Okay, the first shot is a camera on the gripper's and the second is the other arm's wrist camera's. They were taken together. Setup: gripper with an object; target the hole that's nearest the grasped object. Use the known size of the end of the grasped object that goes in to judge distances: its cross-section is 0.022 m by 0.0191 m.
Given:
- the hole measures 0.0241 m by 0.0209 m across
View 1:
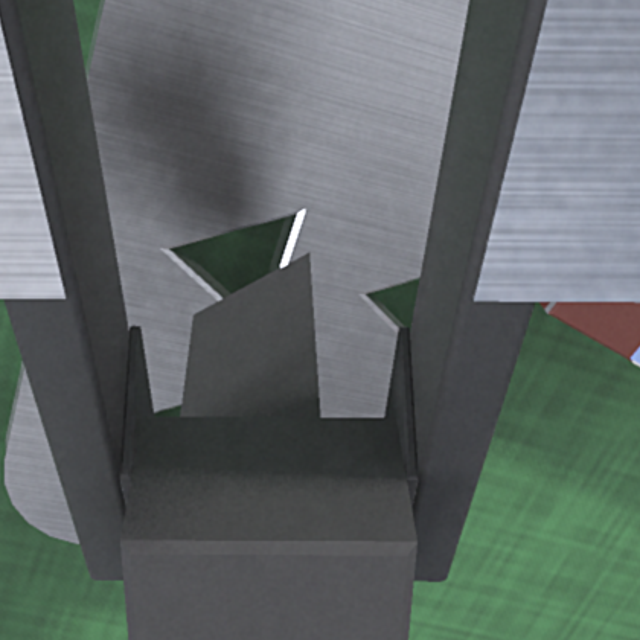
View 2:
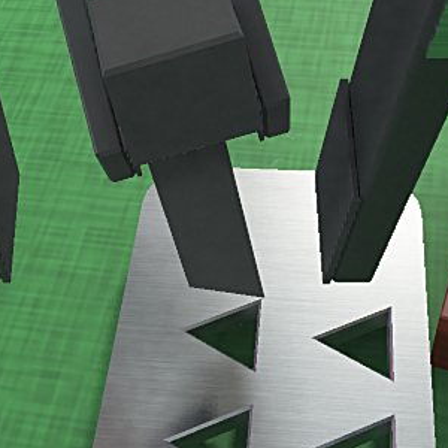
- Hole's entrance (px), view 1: (242, 267)
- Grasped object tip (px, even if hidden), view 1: (269, 312)
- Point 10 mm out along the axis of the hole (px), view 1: (250, 291)
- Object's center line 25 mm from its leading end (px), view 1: (269, 382)
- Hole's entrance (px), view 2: (232, 332)
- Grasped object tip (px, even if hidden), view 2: (234, 277)
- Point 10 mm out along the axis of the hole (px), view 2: (231, 311)
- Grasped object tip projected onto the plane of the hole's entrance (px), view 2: (235, 326)
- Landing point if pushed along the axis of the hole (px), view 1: (251, 256)

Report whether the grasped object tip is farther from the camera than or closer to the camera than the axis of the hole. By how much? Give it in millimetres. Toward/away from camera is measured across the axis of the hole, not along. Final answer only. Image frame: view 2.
2.3 mm farther

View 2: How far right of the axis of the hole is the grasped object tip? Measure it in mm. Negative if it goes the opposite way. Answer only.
+1.1

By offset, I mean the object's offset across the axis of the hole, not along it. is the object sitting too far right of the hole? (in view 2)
yes

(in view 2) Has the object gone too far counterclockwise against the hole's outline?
Yes

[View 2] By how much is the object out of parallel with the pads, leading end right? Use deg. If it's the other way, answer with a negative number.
0.0

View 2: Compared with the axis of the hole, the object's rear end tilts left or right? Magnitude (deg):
9.1° left

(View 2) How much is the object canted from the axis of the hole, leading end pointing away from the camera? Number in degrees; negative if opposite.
-0.4

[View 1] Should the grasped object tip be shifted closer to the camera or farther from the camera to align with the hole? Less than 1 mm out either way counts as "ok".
Farther
